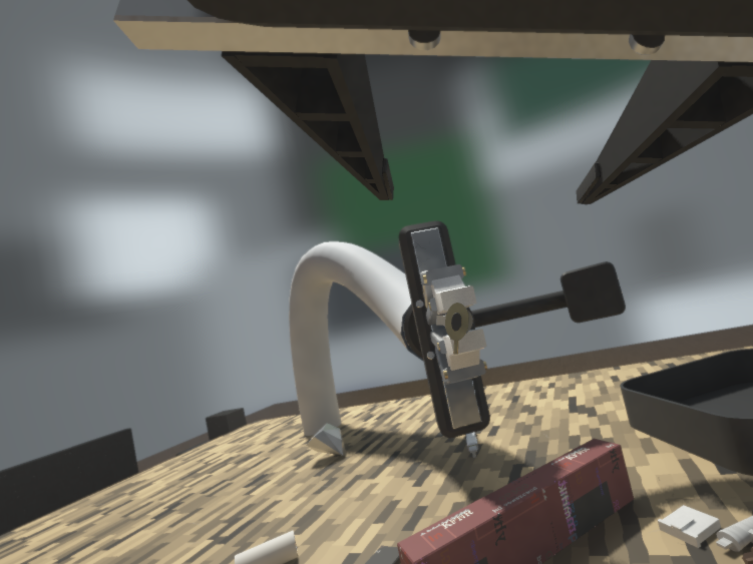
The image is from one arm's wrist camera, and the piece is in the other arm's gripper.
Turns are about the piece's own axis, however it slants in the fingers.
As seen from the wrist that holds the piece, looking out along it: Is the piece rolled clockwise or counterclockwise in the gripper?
Counterclockwise
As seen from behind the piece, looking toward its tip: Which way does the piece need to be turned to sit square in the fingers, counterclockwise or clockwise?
Clockwise
